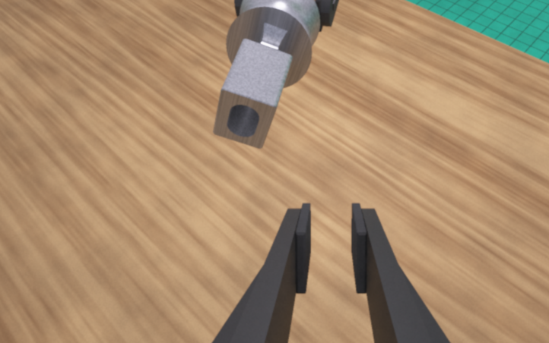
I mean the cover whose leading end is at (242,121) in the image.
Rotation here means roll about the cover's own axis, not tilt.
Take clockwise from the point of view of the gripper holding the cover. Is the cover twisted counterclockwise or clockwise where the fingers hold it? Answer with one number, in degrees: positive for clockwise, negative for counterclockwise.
-20
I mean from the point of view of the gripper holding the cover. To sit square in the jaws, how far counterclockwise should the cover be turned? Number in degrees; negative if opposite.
-20
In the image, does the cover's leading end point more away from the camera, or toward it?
toward
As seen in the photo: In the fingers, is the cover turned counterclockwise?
no
